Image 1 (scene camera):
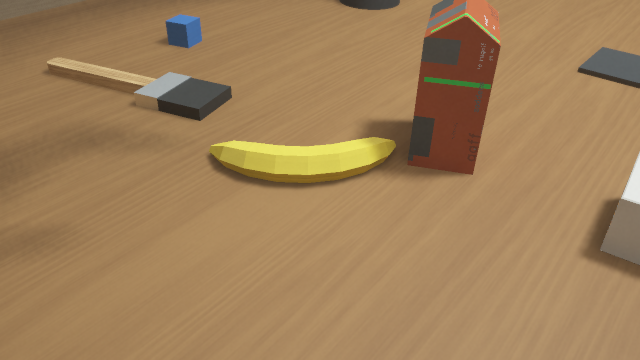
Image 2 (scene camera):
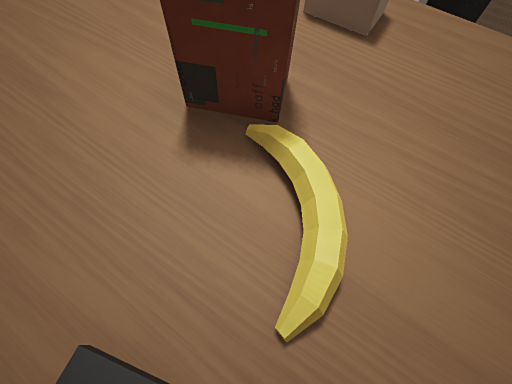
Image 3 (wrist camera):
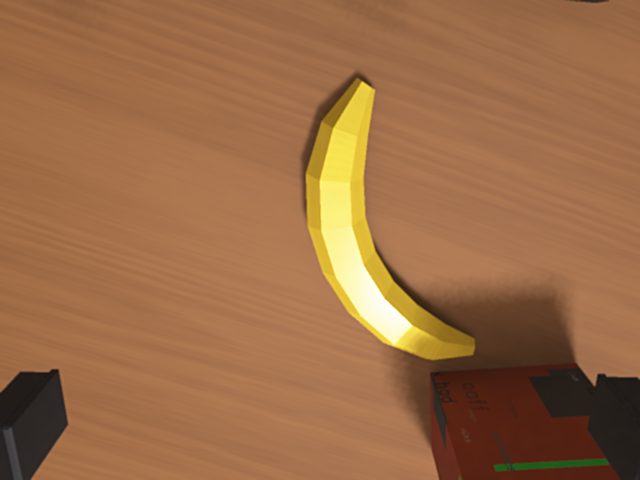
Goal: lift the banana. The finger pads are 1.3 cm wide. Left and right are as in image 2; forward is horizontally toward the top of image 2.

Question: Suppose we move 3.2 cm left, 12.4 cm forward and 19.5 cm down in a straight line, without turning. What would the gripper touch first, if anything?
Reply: The carton
